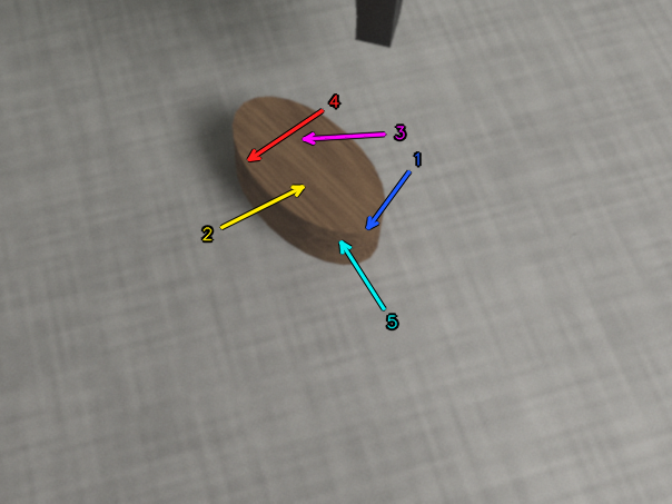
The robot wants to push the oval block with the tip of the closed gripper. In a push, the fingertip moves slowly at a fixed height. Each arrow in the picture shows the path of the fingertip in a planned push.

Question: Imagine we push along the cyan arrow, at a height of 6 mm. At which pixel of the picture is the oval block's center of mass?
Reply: [306, 179]

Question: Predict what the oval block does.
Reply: It slides along with almost no turn.
